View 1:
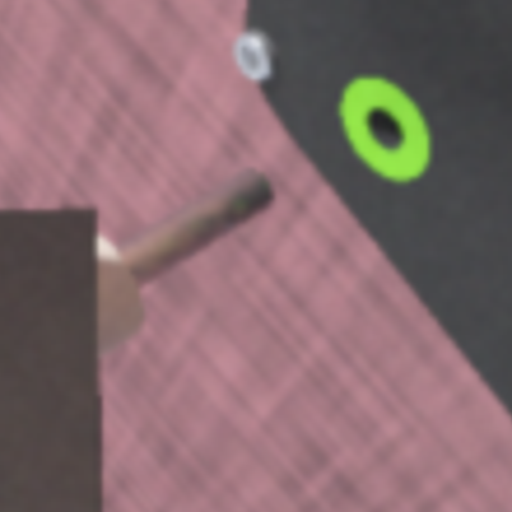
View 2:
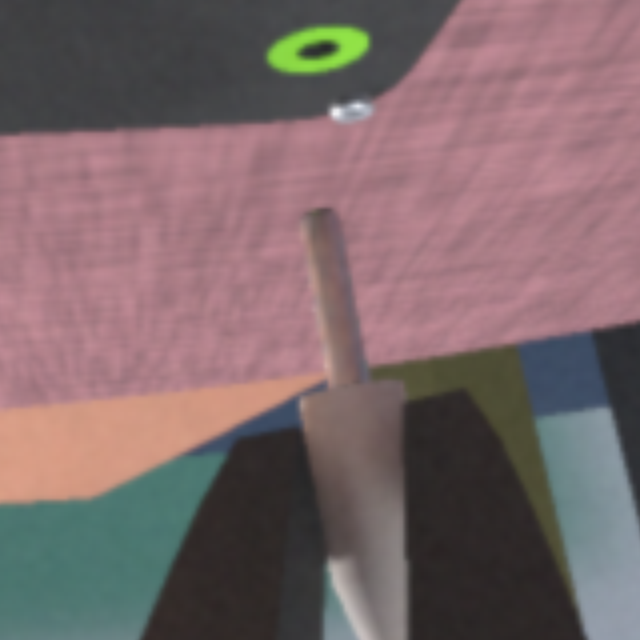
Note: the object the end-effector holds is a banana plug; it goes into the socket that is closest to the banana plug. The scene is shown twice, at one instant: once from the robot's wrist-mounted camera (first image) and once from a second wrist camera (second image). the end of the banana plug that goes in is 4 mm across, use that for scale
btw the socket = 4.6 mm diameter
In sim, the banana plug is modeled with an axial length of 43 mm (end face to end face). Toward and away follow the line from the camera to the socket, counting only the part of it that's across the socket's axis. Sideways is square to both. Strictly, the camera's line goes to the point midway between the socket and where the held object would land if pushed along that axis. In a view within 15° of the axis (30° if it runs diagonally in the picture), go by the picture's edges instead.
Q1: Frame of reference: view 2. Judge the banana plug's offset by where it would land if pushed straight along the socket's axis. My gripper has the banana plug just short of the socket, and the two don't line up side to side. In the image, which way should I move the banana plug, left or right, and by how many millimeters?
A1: Right, 2.9 mm
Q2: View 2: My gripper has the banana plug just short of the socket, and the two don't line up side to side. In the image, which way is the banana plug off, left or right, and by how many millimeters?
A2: Left, 2.9 mm
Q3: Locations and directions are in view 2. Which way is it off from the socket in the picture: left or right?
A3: Left
